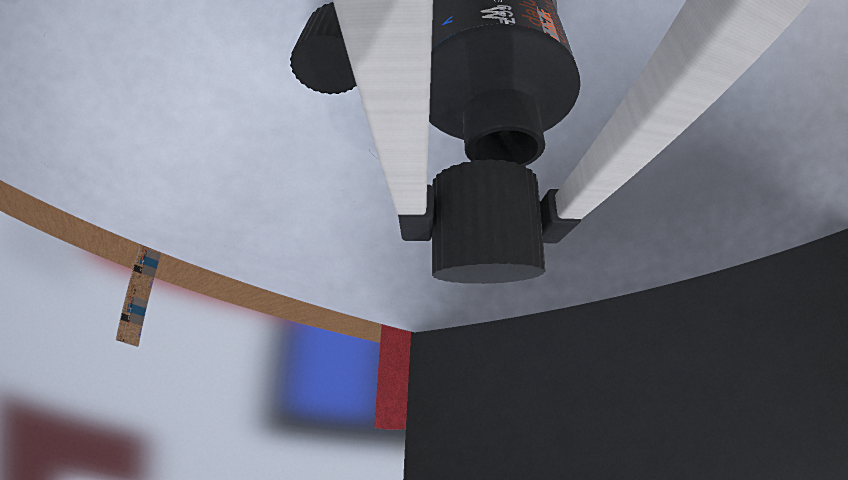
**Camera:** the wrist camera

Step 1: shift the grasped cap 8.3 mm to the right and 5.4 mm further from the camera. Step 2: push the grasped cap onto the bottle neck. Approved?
No. Tilt the grasped cap's tail end 5° nearer to the camera, pivoting on its leading end. Then make that move, and guide it straight on.
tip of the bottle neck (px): (505, 150)
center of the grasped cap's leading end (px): (484, 183)
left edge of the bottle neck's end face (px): (466, 153)
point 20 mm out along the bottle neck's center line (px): (510, 198)
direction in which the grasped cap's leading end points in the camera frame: [0.01, -0.96, 0.27]
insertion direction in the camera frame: [0.02, -0.94, 0.35]
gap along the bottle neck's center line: 16.6 mm
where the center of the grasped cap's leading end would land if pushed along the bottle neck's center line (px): (482, 143)
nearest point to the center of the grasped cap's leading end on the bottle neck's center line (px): (509, 189)
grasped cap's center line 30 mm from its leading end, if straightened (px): (489, 269)
